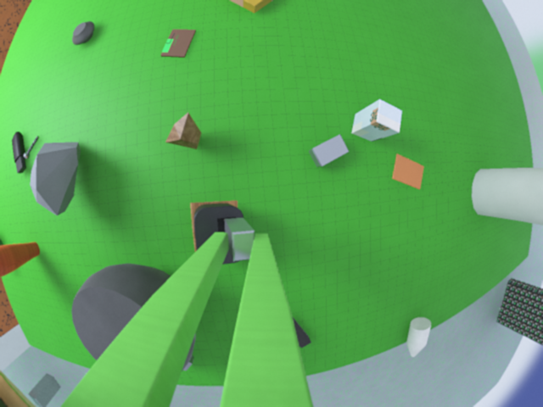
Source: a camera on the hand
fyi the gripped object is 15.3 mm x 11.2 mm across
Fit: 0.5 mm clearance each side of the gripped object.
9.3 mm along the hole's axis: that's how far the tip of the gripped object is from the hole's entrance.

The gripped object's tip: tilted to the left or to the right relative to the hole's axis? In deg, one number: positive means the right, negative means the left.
0
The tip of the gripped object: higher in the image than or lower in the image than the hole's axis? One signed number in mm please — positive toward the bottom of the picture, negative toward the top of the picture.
-2
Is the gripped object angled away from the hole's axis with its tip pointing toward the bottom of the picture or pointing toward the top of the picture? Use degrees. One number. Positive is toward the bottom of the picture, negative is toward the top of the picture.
-6
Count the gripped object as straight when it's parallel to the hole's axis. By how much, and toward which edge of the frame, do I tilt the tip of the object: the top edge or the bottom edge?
6° toward the bottom edge
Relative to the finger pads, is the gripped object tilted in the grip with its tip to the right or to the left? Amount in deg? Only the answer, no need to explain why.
left, 21°
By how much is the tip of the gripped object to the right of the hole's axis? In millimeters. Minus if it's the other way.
3
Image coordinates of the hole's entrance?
(227, 230)
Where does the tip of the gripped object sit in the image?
(234, 230)
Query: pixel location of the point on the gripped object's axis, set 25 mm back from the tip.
(242, 244)
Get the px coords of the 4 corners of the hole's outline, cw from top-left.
(217, 218), (235, 216), (237, 241), (219, 243)
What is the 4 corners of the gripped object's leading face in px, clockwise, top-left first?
(225, 219), (241, 218), (242, 240), (226, 241)
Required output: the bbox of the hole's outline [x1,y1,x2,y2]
[217, 216, 237, 243]
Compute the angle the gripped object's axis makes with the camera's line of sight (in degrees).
20°
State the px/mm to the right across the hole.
1.5
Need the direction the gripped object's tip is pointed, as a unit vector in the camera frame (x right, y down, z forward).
[-0.37, -0.14, 0.92]
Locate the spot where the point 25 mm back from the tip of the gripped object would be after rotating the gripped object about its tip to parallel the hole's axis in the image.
(242, 239)
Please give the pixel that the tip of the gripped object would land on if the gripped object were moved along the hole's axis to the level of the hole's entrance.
(231, 227)
